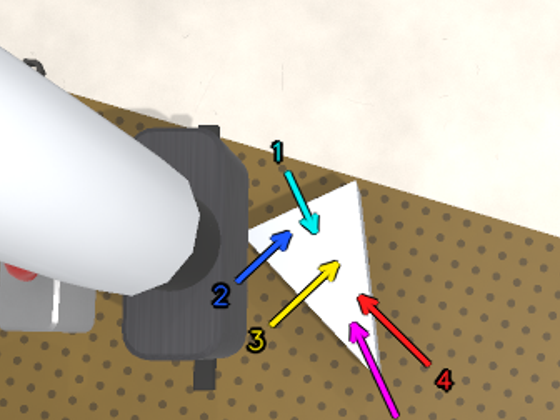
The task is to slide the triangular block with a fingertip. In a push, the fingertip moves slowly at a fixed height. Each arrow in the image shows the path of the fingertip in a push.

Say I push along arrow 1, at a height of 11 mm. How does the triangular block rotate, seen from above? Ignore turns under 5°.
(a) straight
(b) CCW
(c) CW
a
